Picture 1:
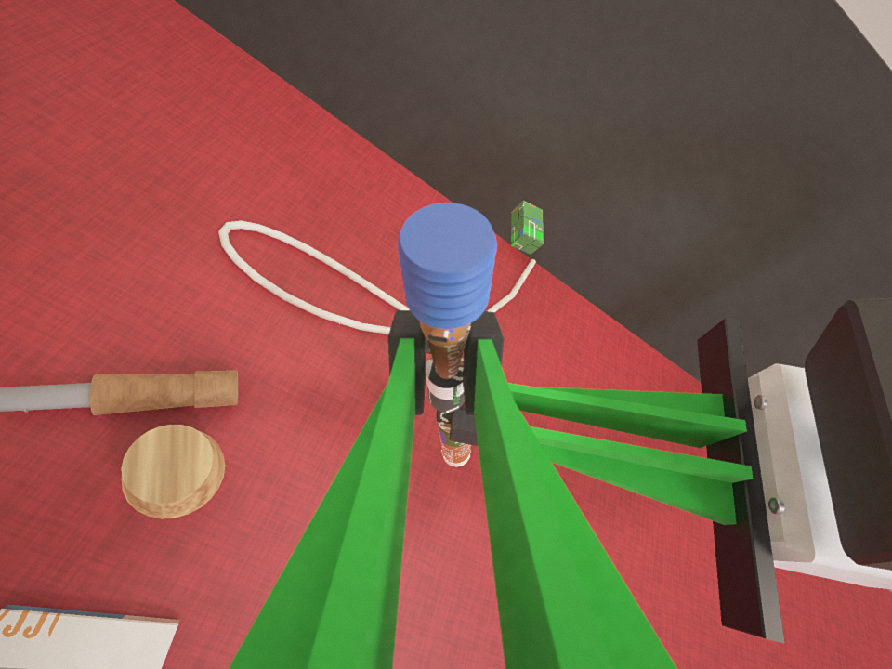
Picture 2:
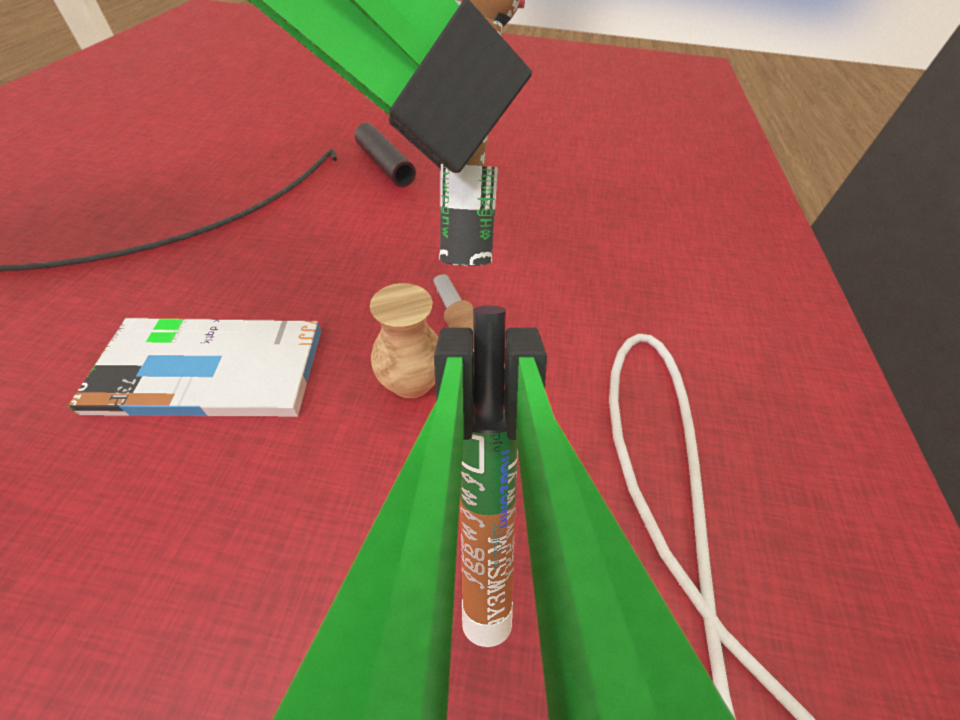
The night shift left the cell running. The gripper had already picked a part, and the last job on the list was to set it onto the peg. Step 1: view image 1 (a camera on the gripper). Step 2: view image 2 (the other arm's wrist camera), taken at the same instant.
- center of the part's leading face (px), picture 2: (465, 261)
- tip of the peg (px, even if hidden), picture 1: (454, 391)
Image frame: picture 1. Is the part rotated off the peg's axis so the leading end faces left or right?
left
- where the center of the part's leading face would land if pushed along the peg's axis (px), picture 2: (466, 308)
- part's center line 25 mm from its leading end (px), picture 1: (447, 359)
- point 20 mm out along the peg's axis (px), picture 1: (453, 369)
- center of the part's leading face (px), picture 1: (446, 395)
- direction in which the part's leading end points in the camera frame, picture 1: [0.00, 0.49, 0.87]
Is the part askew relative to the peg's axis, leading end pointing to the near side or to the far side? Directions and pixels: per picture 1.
near side
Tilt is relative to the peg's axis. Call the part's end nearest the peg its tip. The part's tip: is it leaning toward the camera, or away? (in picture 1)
toward
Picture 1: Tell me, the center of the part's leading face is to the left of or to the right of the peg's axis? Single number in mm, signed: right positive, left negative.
-3
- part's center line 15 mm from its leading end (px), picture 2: (468, 190)
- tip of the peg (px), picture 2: (489, 309)
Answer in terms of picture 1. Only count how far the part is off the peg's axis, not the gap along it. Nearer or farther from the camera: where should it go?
farther
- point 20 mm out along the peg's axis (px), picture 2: (490, 219)
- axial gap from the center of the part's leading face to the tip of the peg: 11 mm
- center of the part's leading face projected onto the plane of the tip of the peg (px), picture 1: (447, 405)
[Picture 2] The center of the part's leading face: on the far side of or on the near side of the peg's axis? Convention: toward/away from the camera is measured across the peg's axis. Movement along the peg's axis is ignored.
far side
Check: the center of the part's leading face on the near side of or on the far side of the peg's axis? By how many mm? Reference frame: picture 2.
1 mm to the far side
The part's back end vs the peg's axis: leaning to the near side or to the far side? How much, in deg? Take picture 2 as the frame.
1.1° to the near side
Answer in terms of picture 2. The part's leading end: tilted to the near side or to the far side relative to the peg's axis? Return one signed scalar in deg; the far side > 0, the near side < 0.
+1.1
